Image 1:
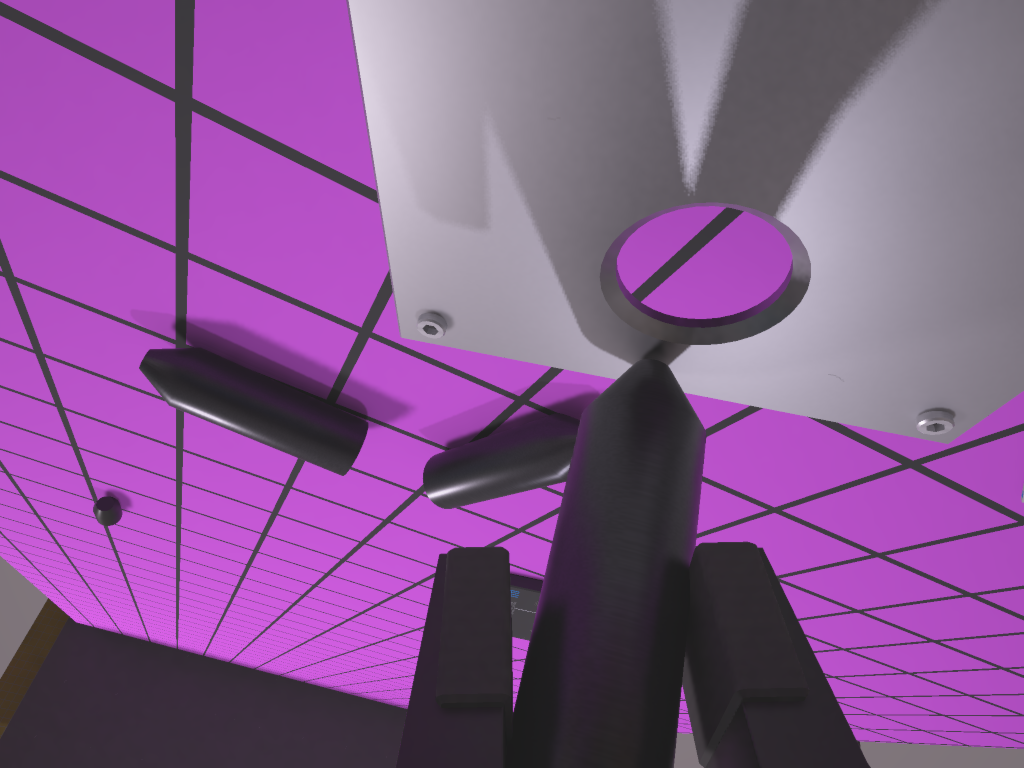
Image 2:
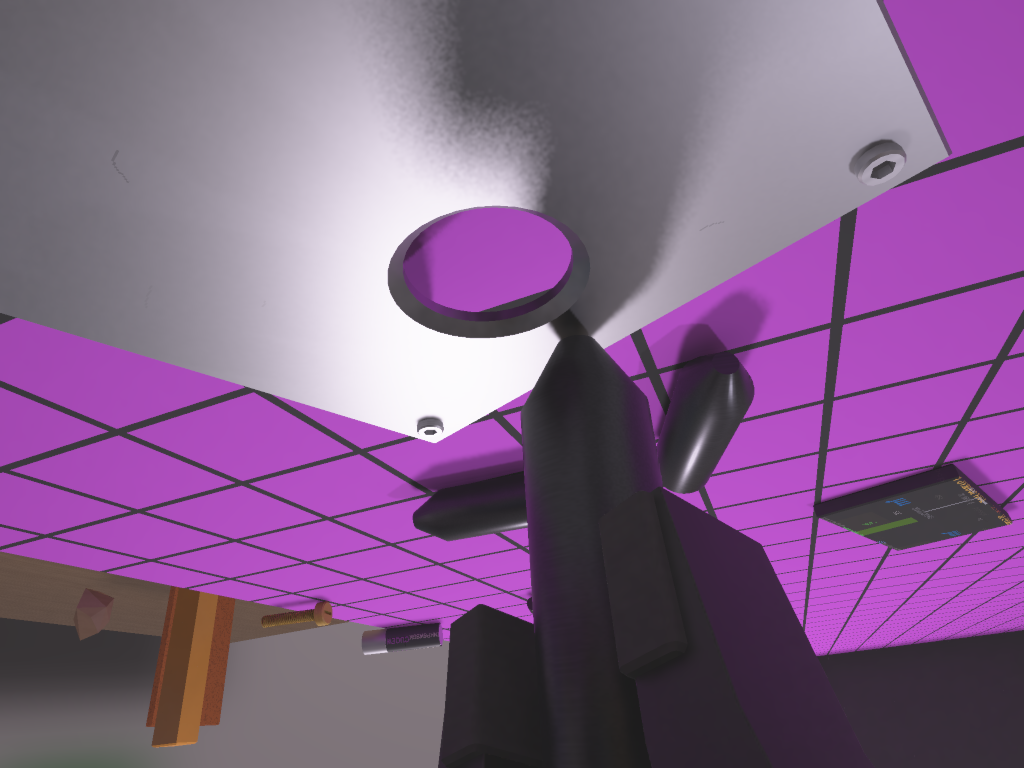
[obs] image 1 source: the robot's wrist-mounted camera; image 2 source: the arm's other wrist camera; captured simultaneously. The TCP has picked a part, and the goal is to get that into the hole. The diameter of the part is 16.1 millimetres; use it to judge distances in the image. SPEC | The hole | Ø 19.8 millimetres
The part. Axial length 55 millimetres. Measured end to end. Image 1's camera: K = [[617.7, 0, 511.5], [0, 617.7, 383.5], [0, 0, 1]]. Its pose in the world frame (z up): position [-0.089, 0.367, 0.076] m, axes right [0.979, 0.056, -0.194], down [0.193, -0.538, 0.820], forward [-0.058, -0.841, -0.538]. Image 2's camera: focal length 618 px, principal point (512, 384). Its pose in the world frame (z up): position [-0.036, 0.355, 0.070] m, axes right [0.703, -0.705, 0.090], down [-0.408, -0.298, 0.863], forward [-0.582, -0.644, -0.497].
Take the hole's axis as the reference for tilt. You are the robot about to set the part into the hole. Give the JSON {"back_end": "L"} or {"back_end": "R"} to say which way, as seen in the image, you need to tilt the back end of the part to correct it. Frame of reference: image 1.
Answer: {"back_end": "R"}
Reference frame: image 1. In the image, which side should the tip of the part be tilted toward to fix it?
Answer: Left
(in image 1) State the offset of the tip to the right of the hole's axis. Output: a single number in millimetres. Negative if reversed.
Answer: -5
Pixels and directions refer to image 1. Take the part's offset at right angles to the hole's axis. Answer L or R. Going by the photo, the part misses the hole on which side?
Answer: L
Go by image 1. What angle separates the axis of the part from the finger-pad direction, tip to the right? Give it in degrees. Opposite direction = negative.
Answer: 15
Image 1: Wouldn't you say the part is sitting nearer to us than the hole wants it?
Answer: No
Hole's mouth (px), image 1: (700, 283)
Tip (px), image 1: (651, 371)
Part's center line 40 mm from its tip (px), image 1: (600, 679)
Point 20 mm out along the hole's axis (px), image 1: (694, 431)
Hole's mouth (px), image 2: (489, 281)
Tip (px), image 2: (576, 345)
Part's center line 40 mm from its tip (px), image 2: (614, 677)
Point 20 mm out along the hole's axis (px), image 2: (504, 439)
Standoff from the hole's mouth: 1 mm
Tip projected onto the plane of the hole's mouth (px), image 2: (575, 337)
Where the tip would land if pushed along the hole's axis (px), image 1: (652, 363)
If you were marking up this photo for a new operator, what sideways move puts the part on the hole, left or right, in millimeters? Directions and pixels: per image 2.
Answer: Left, 10 mm
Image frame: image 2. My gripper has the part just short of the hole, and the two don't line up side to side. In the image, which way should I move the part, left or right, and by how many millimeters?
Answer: Left, 10 mm
